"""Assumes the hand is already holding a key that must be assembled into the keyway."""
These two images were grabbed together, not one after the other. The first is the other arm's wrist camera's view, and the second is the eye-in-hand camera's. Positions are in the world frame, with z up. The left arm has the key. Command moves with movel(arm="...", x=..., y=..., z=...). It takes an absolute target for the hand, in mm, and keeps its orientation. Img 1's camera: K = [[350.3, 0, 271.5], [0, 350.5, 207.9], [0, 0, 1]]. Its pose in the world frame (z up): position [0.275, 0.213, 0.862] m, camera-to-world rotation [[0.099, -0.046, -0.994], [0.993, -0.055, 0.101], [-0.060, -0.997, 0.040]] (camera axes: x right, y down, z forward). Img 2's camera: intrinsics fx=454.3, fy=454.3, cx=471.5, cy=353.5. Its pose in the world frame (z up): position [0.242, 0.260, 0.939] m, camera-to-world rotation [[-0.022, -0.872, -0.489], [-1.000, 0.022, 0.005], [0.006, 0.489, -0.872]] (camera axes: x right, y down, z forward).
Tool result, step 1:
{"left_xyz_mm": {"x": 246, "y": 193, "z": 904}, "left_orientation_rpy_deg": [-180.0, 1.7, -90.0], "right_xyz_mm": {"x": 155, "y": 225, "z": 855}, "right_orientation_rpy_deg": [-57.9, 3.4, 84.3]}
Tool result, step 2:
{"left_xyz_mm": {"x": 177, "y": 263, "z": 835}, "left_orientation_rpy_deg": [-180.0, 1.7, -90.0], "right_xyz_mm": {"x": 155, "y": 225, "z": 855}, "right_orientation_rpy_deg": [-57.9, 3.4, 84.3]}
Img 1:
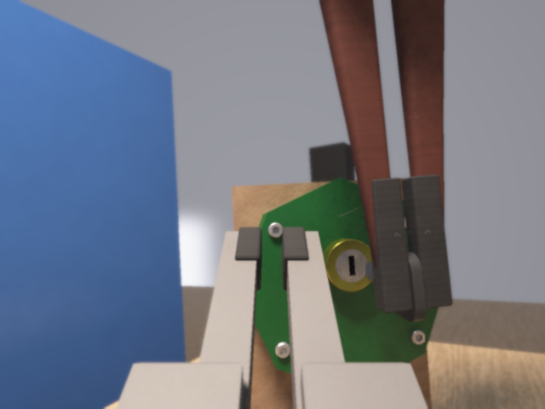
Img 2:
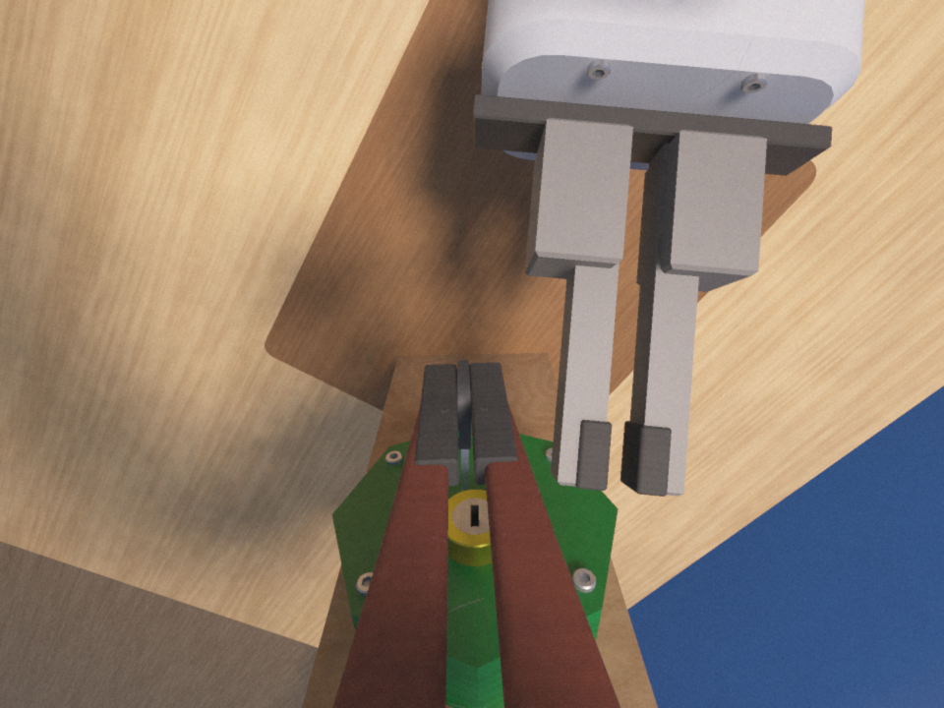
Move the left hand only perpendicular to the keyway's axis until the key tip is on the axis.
movel(arm="left", x=177, y=260, z=836)
